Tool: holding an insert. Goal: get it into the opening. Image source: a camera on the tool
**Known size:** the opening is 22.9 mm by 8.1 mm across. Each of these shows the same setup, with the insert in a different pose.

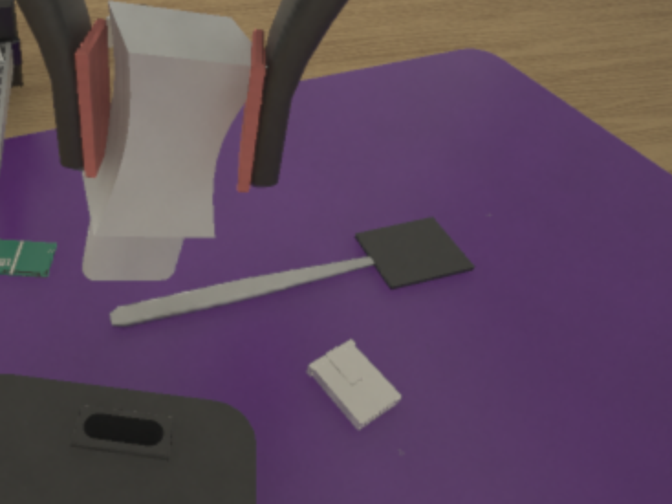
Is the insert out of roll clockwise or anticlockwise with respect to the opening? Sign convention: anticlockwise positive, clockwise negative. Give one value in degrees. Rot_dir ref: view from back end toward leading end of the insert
21
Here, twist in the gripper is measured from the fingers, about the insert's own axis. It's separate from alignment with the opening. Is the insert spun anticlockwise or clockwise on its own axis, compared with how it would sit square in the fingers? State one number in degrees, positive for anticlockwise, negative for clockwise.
21
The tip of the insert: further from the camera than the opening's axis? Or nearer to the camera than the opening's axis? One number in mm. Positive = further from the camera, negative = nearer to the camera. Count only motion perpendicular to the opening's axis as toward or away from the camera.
-4.5

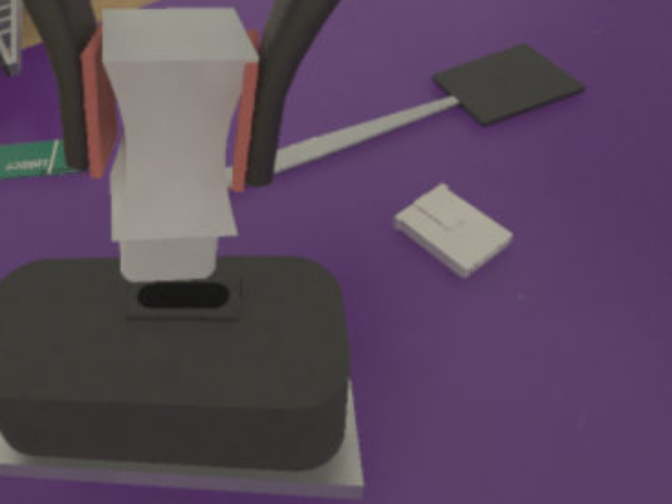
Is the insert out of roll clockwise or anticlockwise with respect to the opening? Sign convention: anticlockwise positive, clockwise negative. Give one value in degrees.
13
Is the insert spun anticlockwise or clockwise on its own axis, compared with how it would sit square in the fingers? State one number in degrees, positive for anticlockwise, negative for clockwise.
13
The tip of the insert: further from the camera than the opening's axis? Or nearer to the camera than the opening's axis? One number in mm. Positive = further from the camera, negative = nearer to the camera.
-6.8

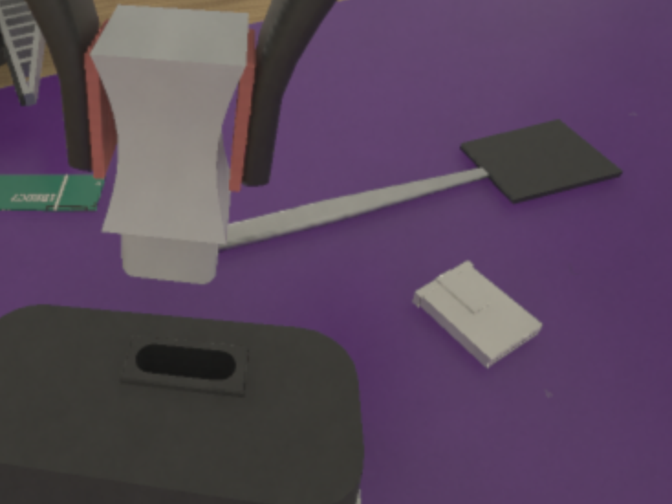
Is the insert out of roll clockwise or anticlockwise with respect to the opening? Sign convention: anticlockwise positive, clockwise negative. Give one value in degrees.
3
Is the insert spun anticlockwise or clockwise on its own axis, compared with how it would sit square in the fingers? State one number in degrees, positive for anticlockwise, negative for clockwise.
0
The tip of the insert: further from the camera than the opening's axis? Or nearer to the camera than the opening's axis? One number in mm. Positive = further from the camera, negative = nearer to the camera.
7.8

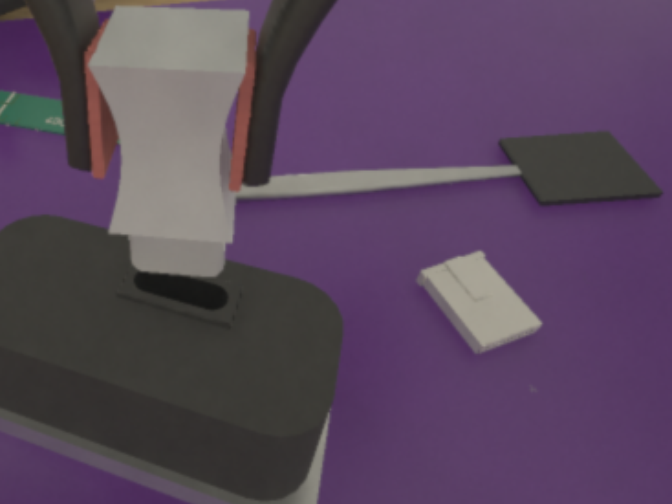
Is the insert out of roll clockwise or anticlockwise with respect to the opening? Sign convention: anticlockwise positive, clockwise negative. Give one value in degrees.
12
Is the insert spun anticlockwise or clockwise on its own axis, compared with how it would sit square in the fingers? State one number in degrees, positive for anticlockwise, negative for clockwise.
0
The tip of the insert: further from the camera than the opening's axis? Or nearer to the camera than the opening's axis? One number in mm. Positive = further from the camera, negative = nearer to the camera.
-3.2

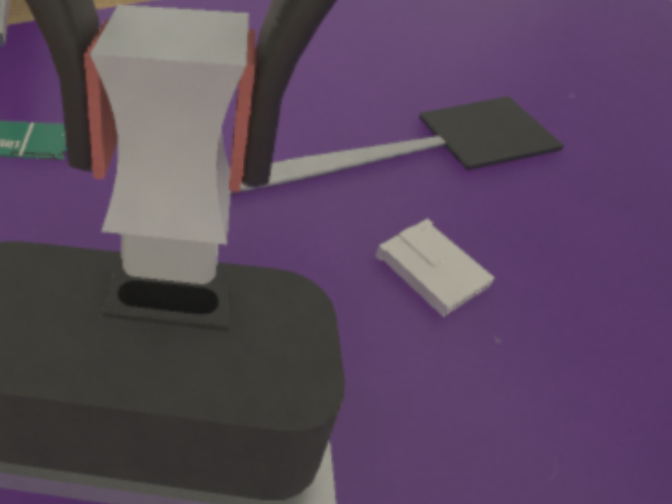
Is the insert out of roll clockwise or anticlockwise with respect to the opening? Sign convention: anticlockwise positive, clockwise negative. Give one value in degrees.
0
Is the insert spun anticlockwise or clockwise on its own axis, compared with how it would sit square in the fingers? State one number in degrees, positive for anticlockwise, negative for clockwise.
0
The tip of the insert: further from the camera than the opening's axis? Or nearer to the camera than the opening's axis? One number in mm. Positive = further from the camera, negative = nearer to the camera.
0.0

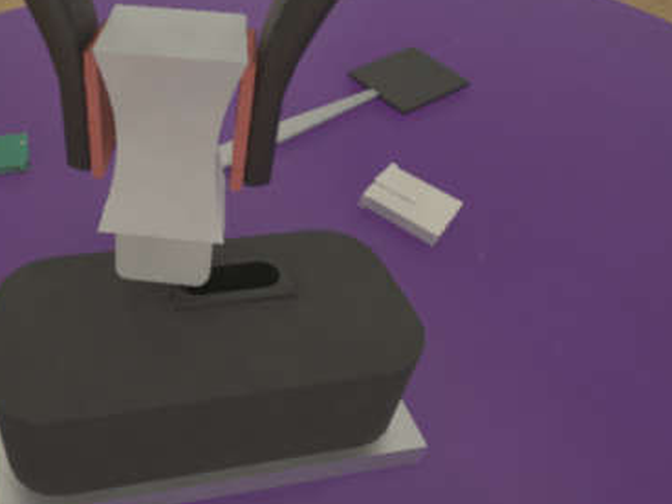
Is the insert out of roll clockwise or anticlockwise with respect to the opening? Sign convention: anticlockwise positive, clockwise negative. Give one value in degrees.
-15
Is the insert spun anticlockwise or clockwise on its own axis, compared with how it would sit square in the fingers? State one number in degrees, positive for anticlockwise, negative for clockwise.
2
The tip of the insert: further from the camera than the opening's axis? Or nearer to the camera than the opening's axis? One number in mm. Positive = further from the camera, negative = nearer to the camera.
-3.8

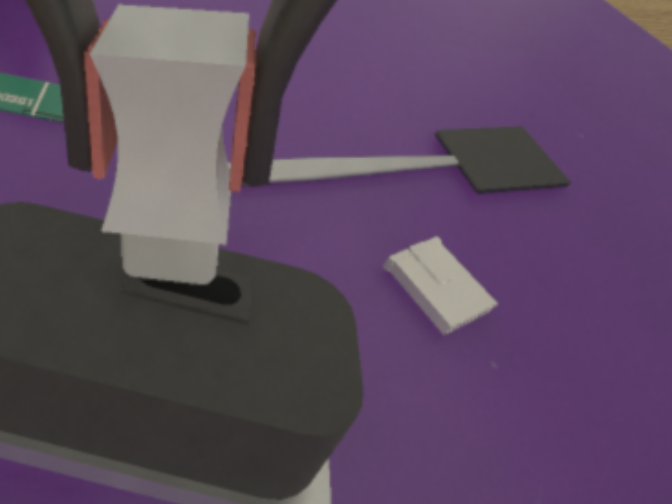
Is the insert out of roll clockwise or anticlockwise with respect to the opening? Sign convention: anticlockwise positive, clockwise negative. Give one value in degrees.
2
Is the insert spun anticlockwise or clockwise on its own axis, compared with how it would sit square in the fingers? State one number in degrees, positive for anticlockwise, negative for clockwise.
0

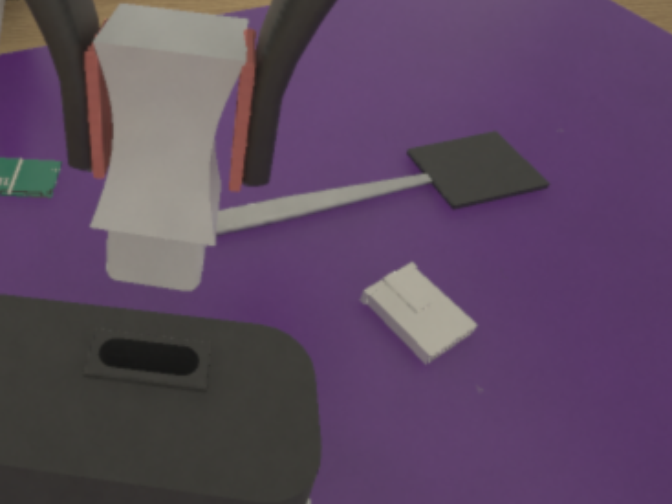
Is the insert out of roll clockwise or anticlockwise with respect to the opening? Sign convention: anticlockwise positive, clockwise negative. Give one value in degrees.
0
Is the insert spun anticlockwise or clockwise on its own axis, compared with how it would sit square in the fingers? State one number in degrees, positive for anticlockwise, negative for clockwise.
0
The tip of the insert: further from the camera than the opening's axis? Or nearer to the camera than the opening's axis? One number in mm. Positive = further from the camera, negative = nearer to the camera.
5.5
